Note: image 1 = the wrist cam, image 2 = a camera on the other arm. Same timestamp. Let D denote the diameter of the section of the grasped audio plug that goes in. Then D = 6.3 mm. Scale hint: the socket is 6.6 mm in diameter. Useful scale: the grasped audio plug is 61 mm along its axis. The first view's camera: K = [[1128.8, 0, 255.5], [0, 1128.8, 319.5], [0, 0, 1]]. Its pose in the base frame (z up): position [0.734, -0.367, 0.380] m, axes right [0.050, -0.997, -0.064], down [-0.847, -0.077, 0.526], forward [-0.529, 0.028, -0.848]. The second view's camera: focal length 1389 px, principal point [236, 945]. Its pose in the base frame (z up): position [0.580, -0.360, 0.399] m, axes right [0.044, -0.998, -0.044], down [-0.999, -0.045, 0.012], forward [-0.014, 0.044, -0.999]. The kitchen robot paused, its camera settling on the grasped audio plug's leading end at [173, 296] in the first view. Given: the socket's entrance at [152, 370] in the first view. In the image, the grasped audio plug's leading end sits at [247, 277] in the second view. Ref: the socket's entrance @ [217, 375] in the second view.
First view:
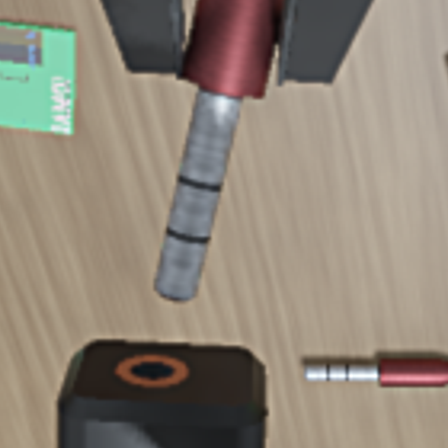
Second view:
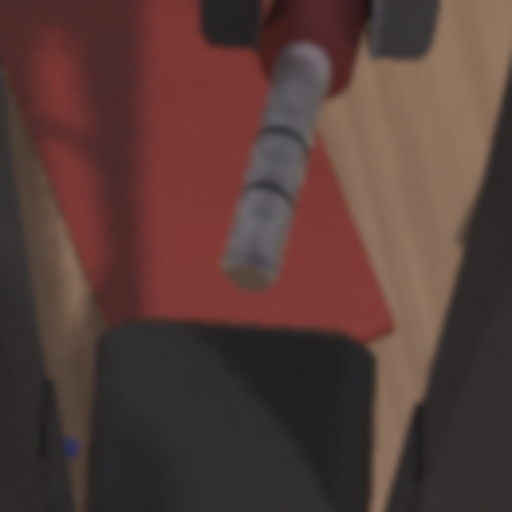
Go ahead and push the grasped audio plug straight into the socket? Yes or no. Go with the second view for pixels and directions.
No. Tilt the grasped audio plug's back end 10.3° left and 4.3° towards the camera, pivoting on its leading end. Shift the grasped audio plug 2.7 mm left. Then guide it straight in.
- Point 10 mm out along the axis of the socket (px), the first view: [154, 306]
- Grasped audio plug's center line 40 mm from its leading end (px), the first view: [239, 11]
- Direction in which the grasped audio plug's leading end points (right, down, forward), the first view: [-0.24, 0.92, 0.30]
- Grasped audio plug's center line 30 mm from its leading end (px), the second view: [305, 60]
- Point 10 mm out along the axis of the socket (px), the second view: [222, 291]
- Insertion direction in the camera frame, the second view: [-0.05, 0.99, -0.15]
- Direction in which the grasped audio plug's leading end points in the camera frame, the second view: [-0.23, 0.95, -0.23]
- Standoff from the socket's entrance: 11.7 mm
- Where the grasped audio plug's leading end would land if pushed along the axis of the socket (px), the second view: [242, 375]
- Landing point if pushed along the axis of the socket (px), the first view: [170, 371]
